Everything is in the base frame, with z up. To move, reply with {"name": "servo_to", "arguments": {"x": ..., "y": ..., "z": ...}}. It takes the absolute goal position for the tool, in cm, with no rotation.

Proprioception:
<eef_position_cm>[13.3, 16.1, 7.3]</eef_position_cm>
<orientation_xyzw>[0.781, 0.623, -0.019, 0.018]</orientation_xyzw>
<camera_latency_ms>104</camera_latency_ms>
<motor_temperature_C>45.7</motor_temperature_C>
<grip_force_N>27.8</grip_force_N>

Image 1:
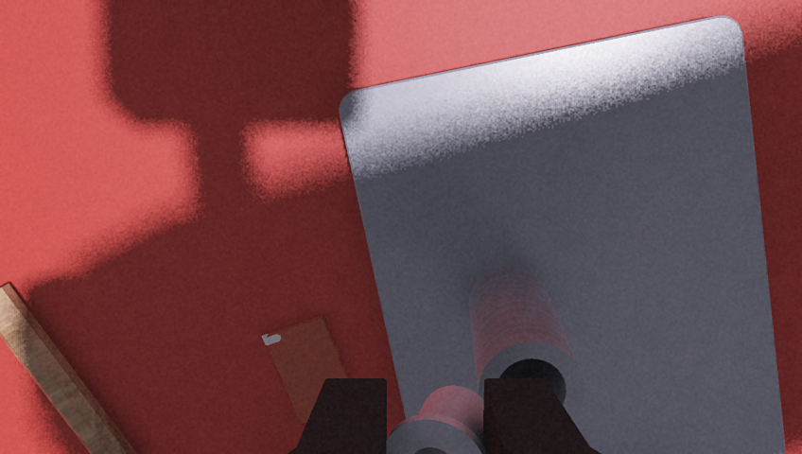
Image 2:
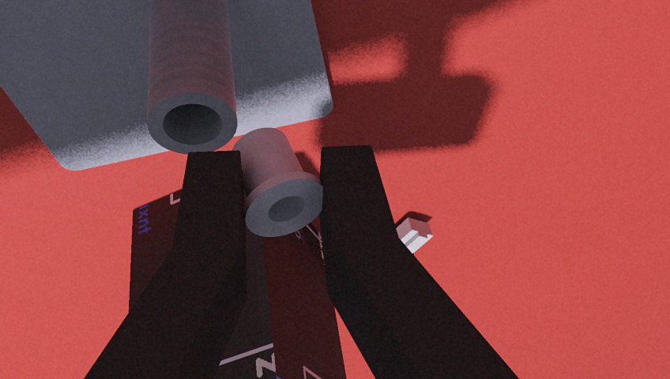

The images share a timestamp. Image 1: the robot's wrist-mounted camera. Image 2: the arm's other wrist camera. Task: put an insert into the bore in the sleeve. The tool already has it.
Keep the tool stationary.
{"name": "servo_to", "arguments": {"x": 13.3, "y": 16.1, "z": 7.3}}

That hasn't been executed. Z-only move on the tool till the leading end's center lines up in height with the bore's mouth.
{"name": "servo_to", "arguments": {"x": 13.3, "y": 16.1, "z": 6.3}}
